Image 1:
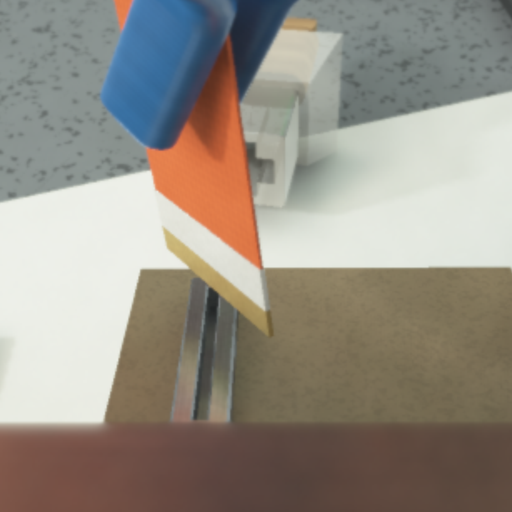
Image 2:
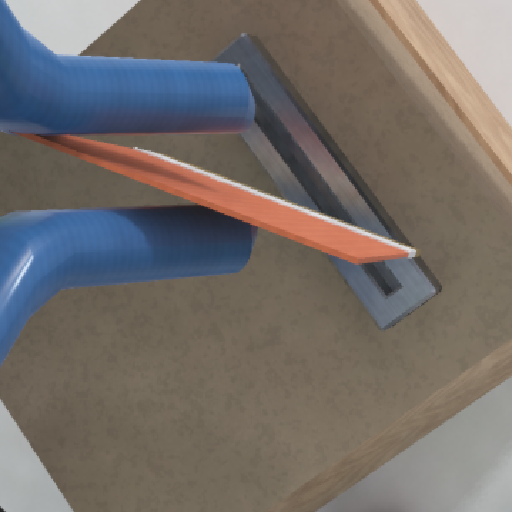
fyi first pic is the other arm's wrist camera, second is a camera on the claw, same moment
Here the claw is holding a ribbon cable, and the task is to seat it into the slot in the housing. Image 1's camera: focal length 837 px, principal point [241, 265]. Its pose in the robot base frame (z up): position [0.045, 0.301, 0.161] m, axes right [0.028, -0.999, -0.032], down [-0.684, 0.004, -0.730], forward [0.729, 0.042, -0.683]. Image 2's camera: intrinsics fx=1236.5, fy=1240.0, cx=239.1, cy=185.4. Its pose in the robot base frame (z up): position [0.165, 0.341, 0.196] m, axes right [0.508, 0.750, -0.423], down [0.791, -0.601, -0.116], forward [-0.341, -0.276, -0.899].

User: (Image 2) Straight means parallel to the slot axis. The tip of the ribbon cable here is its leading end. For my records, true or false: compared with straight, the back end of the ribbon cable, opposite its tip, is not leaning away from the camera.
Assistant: True
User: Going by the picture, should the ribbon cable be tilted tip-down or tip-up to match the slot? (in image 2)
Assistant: tip-up
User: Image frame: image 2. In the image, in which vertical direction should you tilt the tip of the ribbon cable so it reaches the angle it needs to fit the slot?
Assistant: Up
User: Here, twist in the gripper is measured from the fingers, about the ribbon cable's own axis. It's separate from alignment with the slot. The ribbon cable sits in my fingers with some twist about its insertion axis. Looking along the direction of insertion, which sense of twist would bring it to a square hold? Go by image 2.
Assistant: Counterclockwise
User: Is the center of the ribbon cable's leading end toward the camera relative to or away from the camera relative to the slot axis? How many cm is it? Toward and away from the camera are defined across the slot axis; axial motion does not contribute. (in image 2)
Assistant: 0.03 cm away
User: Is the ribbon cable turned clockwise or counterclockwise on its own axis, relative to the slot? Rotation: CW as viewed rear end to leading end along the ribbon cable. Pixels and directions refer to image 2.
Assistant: Counterclockwise
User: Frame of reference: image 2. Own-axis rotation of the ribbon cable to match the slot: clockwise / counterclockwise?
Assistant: Clockwise
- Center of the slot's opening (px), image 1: [207, 345]
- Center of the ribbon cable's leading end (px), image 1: [215, 287]
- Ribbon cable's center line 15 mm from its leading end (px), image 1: [197, 190]
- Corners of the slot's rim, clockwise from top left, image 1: [208, 286], [219, 286], [206, 418], [192, 418]
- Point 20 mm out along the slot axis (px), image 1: [199, 221]
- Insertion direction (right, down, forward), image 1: [0.03, 0.84, 0.54]
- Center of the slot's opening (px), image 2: [311, 179]
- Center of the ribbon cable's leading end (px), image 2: [287, 204]
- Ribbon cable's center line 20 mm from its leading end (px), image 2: [240, 198]
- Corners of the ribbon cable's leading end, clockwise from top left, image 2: [168, 155], [416, 248], [413, 254], [166, 162]
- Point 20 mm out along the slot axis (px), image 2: [252, 184]
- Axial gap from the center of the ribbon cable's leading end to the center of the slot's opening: 0.85 cm
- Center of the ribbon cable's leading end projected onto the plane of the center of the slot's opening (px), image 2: [310, 200]
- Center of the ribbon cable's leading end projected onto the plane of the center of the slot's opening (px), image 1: [218, 337]
